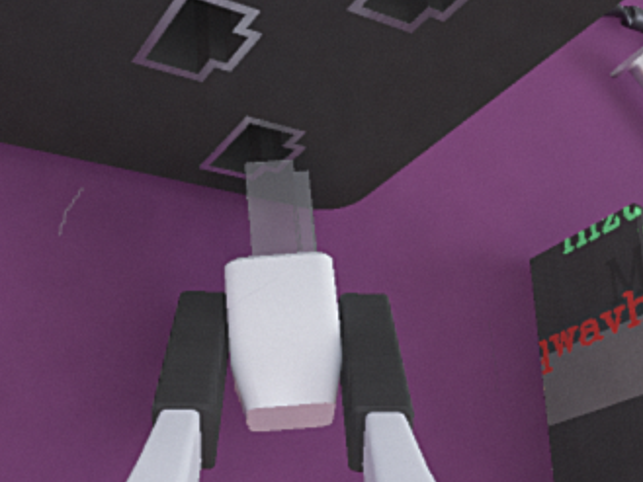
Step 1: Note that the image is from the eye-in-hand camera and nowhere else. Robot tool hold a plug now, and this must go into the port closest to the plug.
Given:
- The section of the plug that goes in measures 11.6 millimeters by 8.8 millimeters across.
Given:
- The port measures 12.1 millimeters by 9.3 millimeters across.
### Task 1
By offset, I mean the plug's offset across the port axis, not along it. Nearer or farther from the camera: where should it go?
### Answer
nearer

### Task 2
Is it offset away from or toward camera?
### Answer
Away

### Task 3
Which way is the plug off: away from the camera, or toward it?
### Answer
away

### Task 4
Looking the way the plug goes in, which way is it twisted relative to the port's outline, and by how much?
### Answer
Counterclockwise, 32°

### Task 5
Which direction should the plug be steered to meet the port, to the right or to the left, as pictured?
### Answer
It should be steered to the left.
